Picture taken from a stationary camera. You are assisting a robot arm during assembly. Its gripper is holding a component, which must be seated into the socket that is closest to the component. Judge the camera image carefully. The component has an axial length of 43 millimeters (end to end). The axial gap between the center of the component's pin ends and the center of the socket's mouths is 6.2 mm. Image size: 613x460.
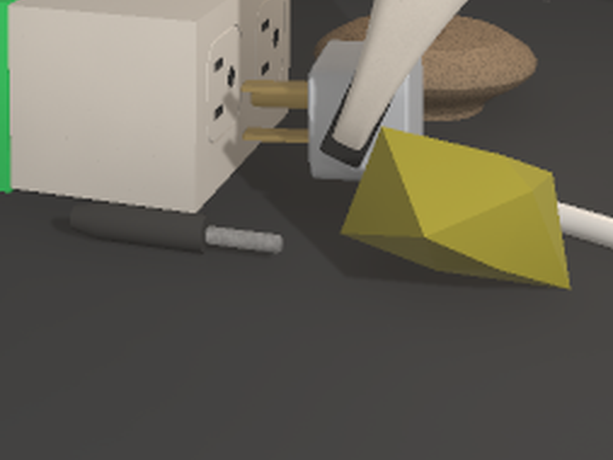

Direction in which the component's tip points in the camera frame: [-0.96, 0.00, 0.29]
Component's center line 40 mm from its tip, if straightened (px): (402, 120)
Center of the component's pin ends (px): (247, 103)
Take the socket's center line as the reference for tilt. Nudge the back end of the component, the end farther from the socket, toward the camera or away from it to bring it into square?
Toward the camera
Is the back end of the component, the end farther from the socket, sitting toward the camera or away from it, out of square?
Away from it
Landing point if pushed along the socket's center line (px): (224, 101)
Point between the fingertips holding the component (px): (353, 128)
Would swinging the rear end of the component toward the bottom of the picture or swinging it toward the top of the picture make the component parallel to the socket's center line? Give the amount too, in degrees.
Down, 4°
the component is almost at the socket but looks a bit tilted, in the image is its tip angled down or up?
its tip is angled down.
